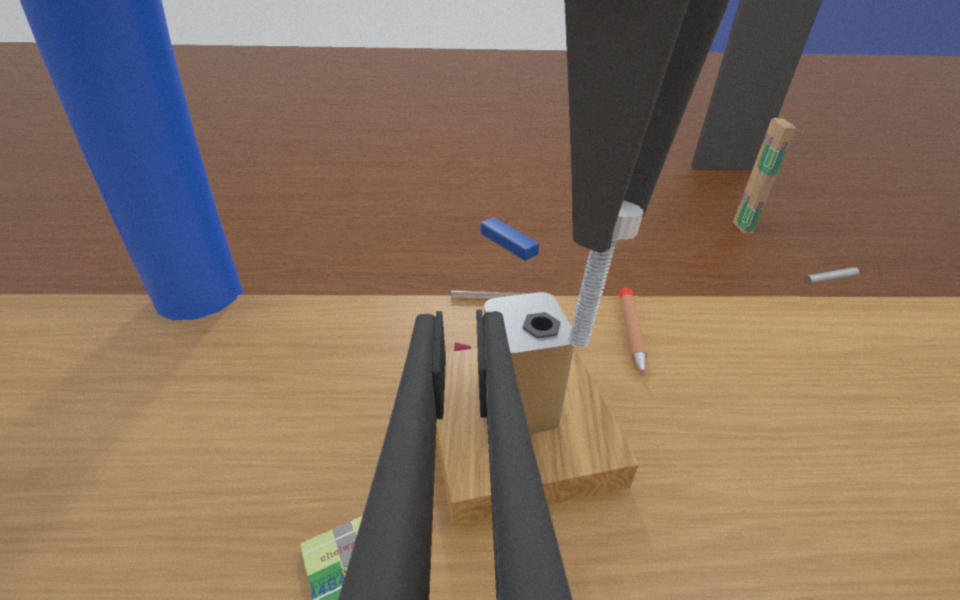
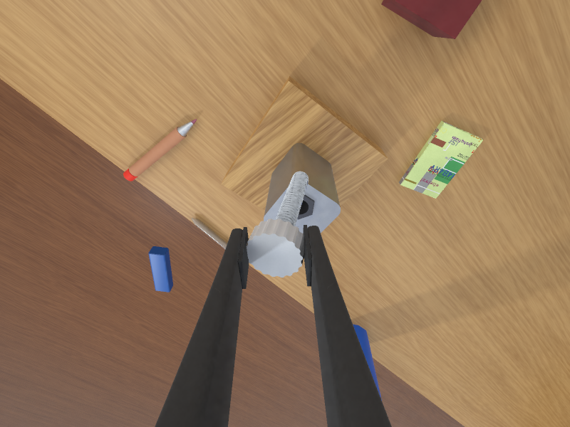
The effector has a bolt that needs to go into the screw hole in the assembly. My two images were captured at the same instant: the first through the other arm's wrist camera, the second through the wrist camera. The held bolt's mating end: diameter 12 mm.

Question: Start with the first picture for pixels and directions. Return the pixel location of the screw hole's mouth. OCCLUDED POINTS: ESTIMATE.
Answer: [541, 323]

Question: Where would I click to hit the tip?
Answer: [578, 341]

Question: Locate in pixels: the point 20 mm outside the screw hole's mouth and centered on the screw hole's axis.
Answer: [545, 297]

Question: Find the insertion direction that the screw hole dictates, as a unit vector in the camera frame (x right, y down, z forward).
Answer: [-0.02, 0.79, 0.61]

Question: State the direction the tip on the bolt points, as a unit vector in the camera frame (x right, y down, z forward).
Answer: [-0.11, 0.86, 0.49]

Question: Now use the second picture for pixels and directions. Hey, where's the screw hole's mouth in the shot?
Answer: [299, 207]

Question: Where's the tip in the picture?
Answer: [300, 178]

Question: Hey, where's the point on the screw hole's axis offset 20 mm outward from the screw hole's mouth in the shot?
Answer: [299, 222]

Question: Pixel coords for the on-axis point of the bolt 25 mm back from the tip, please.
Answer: [294, 196]

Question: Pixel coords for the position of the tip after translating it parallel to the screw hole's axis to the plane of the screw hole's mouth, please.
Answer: [300, 177]

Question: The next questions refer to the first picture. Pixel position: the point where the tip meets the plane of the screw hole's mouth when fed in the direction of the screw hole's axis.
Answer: [577, 343]

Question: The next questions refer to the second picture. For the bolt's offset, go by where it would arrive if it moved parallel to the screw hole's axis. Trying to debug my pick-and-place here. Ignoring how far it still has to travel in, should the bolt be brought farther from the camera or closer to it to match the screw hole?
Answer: Farther

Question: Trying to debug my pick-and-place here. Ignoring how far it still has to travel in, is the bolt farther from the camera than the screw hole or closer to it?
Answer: Closer

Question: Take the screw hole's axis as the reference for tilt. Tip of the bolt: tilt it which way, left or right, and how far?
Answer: 9.5° to the left

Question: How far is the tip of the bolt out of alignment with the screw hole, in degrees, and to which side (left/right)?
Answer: 9.5 degrees, right

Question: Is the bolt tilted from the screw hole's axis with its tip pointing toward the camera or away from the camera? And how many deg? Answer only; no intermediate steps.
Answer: 0.8° toward
